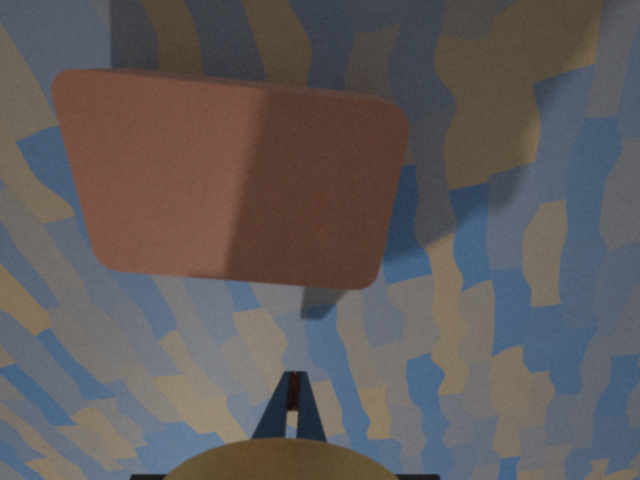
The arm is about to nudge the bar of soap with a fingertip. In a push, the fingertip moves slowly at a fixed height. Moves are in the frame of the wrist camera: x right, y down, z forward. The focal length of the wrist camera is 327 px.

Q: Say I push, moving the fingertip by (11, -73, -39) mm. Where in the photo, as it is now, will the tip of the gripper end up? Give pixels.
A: (319, 202)

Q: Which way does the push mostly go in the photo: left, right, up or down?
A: up

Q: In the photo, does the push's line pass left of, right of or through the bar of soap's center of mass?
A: Right of it

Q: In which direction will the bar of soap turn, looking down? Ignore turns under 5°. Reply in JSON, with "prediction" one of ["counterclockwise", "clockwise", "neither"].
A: {"prediction": "counterclockwise"}

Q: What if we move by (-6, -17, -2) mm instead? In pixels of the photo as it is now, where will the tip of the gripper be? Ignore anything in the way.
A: (282, 337)
